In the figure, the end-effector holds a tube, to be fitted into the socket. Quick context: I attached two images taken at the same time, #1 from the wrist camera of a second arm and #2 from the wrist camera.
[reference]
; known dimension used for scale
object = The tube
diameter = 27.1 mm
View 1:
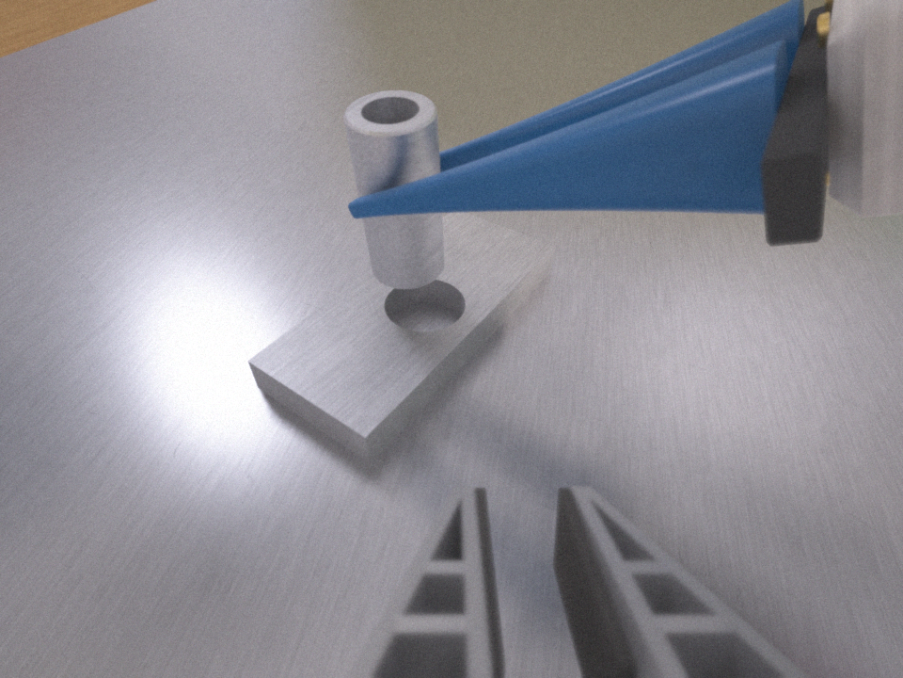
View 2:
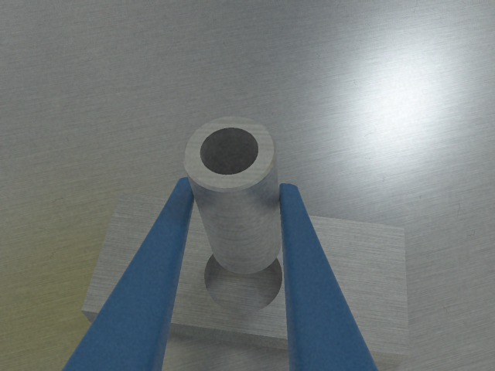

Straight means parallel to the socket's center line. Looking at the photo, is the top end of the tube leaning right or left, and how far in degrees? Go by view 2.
Left, 5°

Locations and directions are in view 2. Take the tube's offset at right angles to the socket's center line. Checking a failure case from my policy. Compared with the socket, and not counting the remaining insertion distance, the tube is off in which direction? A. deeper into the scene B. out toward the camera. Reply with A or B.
A

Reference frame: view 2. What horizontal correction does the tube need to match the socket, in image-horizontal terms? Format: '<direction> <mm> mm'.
left 1 mm
